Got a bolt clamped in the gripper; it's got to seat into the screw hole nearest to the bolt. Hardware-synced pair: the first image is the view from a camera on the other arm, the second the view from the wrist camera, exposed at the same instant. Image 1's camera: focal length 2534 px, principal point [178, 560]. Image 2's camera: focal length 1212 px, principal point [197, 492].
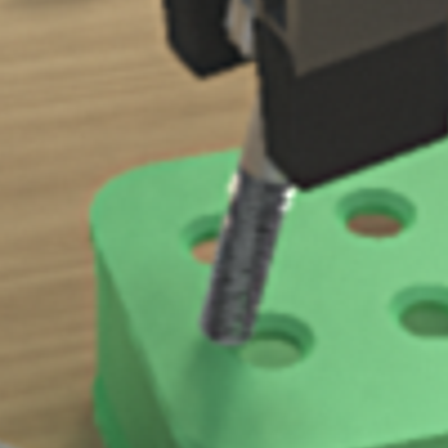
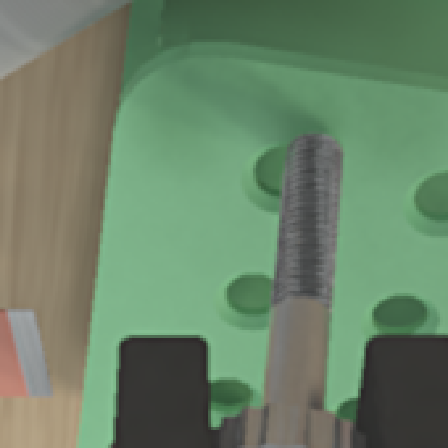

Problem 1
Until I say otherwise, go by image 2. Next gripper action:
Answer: Tilt the bolt's back end 5 degrees right and 9 degrees toward the camera, pivoting on its tip. Shift the bolt 3 mm left and 4 mm away from the camera. Then push it straight in.
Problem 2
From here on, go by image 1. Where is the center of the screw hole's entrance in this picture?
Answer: [271, 340]
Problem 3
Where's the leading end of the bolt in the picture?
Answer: [225, 329]
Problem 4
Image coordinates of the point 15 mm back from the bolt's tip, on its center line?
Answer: [254, 214]
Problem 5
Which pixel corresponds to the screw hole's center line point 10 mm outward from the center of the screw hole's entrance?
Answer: [274, 263]
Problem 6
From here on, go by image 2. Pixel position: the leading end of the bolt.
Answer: [314, 152]
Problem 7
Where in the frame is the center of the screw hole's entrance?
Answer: [284, 179]
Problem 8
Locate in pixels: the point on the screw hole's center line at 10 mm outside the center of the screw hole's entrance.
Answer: [285, 240]
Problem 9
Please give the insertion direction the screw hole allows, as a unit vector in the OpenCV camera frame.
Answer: [0.04, -0.78, 0.62]
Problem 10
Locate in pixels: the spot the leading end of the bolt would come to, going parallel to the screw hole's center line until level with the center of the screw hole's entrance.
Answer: [314, 148]
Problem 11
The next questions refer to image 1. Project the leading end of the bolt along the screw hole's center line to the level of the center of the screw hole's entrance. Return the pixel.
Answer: [224, 334]
